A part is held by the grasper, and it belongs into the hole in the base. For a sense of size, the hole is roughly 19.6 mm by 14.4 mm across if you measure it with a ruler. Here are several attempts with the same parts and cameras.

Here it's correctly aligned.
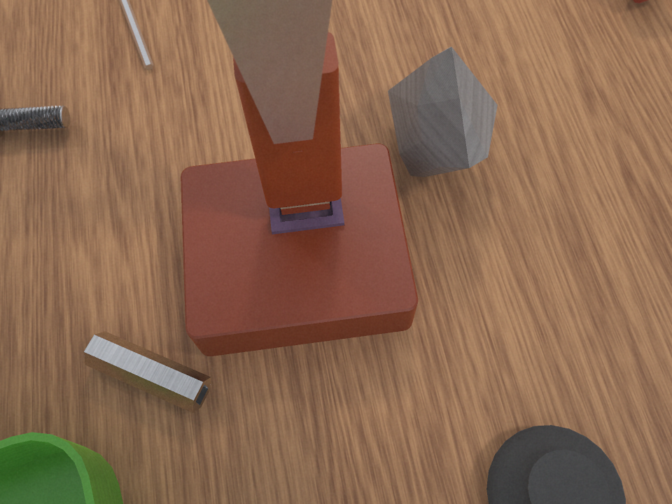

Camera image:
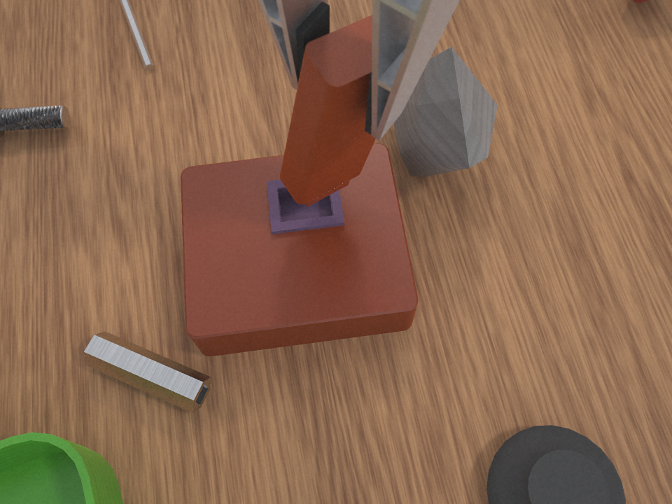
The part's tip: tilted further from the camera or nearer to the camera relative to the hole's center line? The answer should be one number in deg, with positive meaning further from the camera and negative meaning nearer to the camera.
5
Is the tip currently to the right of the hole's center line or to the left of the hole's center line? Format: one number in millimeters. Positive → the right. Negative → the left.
5.5
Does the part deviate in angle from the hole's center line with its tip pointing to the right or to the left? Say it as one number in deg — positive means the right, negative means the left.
-11
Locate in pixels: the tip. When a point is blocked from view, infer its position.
[317, 183]

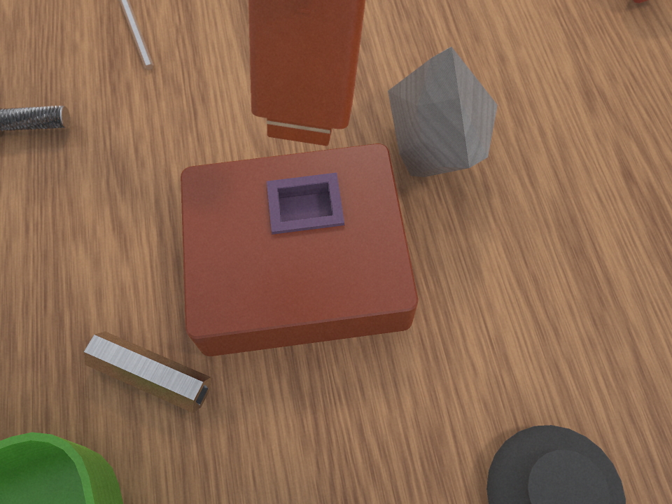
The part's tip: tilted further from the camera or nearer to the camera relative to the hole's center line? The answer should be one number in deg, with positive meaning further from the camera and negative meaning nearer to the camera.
-13
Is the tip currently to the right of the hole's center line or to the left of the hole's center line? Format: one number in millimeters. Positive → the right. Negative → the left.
2.0
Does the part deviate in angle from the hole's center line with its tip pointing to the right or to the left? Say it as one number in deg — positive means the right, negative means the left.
-8
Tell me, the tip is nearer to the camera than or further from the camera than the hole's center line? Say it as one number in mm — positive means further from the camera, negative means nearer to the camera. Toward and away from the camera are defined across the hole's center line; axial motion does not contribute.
-7.3
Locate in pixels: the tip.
[301, 128]

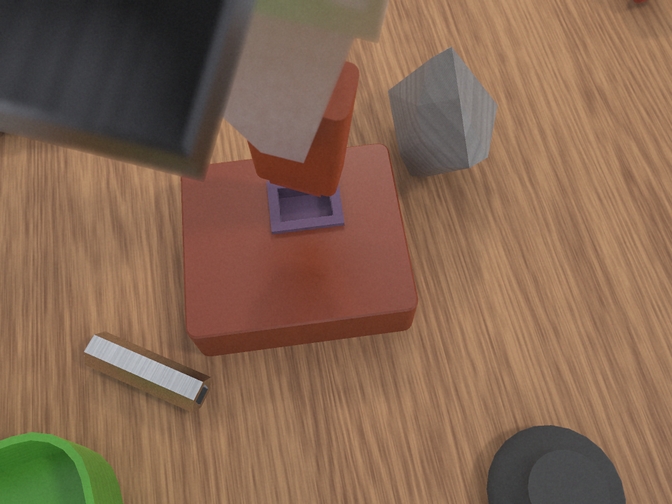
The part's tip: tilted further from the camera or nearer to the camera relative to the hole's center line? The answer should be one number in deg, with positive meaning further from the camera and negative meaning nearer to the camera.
16
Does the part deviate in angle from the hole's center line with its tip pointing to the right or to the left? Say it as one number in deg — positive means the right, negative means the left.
-1
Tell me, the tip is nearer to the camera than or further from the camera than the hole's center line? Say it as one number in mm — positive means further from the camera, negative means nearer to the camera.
-2.1
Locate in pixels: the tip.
[300, 173]

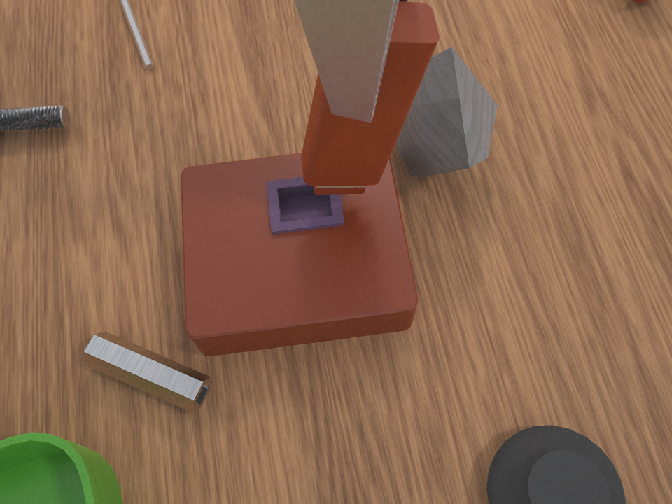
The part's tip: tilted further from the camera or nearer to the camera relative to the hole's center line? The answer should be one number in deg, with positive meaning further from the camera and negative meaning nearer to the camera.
-1
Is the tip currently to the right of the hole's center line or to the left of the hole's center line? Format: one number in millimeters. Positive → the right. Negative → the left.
12.6
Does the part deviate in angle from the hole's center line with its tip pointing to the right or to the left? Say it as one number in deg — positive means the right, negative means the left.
-11
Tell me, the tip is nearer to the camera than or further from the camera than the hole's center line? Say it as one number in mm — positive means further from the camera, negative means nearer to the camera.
1.7
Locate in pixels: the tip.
[337, 180]

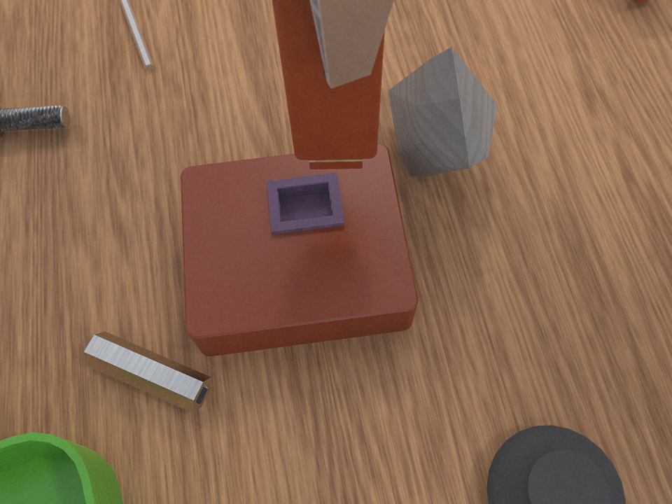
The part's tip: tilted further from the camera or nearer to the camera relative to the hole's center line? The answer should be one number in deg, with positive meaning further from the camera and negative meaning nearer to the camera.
0
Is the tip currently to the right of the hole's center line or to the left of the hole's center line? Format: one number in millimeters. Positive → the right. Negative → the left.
12.8
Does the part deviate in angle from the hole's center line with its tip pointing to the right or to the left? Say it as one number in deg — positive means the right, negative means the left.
0
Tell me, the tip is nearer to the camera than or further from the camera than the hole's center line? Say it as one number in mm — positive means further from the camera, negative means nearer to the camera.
3.8
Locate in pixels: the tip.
[336, 154]

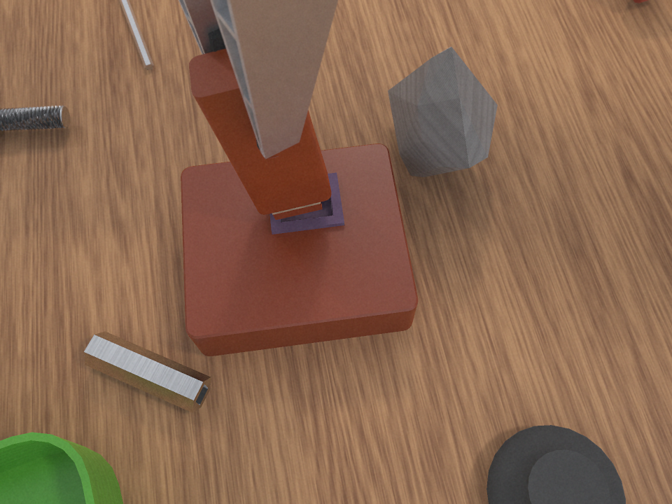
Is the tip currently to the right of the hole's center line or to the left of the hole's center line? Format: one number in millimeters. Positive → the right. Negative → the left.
-2.9
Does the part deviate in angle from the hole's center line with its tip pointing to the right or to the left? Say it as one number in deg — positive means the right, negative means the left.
7
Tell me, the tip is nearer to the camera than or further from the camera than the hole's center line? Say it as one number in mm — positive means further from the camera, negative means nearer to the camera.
-0.4
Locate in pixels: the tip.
[296, 200]

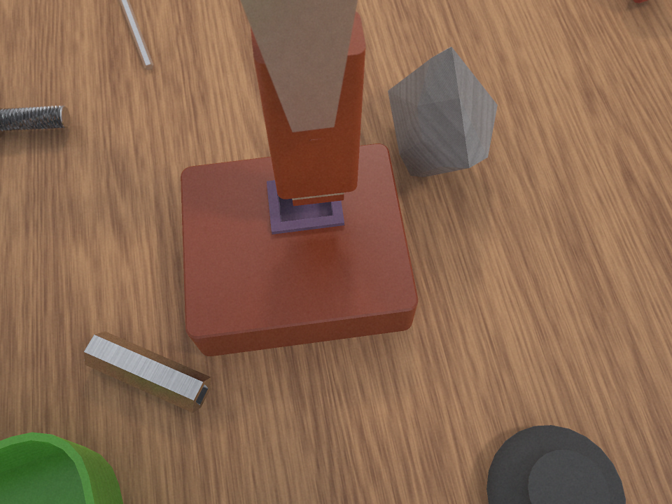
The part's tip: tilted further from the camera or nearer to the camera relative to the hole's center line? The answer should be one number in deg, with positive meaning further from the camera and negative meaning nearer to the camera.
1
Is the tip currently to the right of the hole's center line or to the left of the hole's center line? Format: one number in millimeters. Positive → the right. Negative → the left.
4.8
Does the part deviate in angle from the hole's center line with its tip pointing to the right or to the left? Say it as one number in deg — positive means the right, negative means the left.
-1
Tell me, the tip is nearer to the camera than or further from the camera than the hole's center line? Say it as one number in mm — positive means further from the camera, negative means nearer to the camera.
-3.5
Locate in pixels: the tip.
[316, 188]
